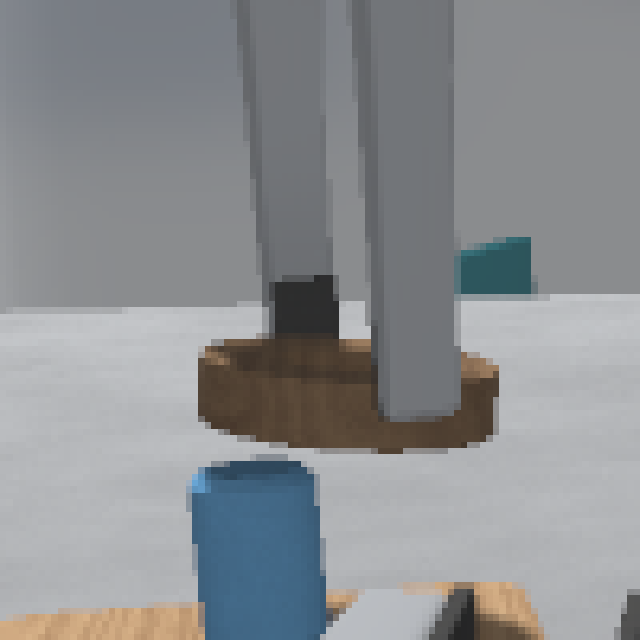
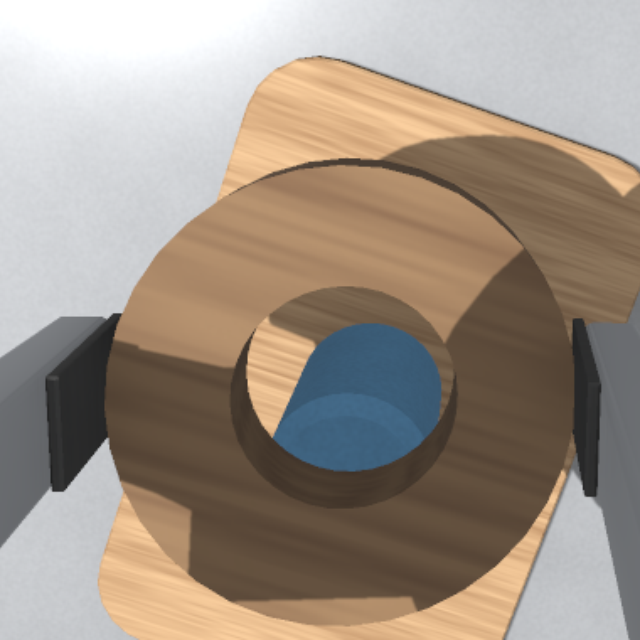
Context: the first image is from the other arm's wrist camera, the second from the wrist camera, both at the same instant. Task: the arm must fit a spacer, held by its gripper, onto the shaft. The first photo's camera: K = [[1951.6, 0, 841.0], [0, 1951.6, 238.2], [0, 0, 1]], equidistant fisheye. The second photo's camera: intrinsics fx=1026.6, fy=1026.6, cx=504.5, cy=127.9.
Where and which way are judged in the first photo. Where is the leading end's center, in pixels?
[346, 422]

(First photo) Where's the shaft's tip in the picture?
[250, 468]

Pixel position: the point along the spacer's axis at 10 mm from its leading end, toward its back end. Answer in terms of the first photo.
[349, 361]

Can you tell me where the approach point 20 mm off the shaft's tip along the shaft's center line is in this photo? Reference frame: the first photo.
[239, 343]

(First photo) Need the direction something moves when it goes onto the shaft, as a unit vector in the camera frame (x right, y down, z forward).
[0.05, 1.00, 0.08]

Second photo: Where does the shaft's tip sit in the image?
[346, 480]

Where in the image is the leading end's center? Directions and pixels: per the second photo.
[351, 370]

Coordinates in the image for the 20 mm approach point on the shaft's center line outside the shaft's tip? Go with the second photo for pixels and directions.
[320, 578]

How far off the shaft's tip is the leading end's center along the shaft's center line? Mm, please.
5.5 mm

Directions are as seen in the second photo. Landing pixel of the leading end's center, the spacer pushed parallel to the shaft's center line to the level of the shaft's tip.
[357, 351]

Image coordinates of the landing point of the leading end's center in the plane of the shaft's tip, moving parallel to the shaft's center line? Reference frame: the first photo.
[349, 456]

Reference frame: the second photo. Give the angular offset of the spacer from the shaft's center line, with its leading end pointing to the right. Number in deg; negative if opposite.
-2

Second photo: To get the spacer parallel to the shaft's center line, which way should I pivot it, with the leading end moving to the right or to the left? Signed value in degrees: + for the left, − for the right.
-2

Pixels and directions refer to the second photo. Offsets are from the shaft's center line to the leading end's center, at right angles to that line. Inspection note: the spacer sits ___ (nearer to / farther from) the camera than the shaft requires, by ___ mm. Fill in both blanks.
Nearer to, 16.2 mm

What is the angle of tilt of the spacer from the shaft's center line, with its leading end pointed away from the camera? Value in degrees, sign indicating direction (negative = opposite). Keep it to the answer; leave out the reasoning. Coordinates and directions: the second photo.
7
